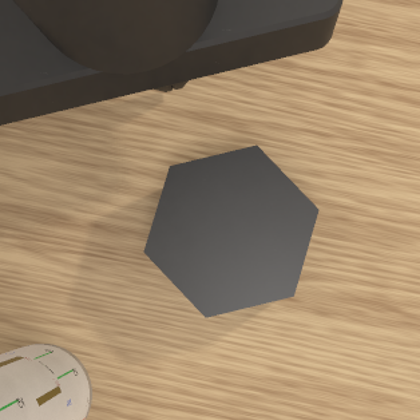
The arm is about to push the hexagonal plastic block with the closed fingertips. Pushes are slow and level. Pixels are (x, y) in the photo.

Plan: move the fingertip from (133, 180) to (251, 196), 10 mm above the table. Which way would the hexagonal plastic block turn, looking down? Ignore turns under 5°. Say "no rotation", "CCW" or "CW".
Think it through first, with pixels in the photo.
In the photo, it goes mostly right.
The center of mass is at (233, 233).
The push's line passes above the center of mass.
Pushing right, above the center of mass, turns it clockwise.
Answer: CW
